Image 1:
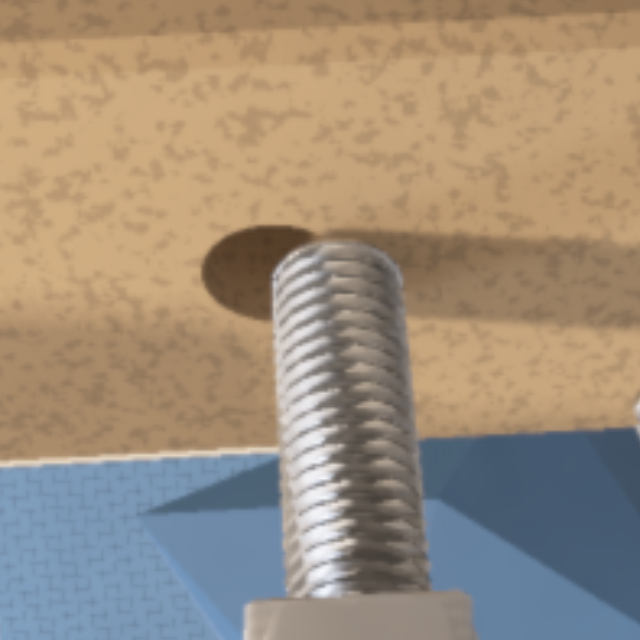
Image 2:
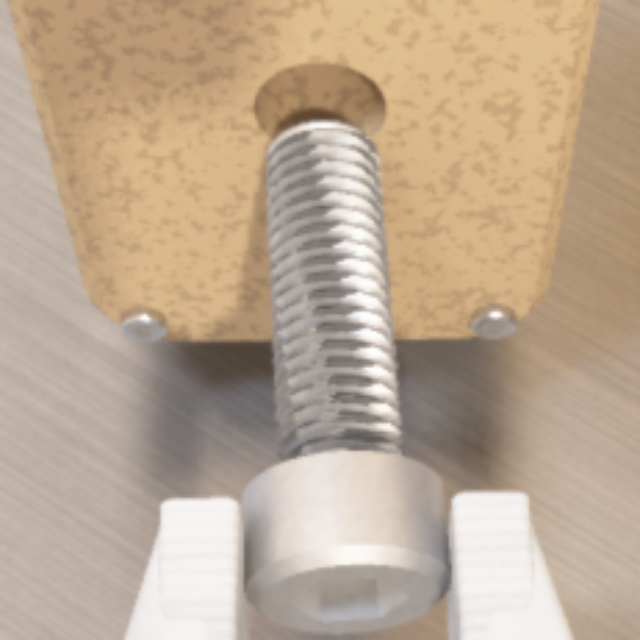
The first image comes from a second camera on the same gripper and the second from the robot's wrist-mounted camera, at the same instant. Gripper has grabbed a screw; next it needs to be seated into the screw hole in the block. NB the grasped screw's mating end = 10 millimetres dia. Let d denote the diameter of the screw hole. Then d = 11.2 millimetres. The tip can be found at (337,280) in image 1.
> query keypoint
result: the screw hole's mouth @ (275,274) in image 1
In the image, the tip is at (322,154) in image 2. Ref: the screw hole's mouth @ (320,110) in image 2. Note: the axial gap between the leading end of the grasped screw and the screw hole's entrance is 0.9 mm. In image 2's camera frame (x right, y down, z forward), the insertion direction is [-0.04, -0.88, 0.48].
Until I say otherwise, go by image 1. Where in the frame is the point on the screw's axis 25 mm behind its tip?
(356,558)

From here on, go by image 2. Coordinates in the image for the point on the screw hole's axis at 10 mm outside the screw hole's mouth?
(321,205)

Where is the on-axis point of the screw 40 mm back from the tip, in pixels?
(348,585)

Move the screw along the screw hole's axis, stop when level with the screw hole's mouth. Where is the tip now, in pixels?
(322,146)

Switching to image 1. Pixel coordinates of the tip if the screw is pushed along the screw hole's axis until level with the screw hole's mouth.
(336,271)

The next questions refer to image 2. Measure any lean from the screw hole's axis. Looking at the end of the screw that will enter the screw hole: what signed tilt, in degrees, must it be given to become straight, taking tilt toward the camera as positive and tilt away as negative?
-1.8°

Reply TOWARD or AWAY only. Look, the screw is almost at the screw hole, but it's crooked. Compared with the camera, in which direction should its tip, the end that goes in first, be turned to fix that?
AWAY

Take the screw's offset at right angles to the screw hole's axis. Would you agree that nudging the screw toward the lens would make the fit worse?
No

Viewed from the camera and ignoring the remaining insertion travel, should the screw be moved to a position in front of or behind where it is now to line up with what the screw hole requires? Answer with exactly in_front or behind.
in_front

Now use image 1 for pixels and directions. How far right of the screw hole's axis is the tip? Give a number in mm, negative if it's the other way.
4.6

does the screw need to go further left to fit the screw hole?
yes
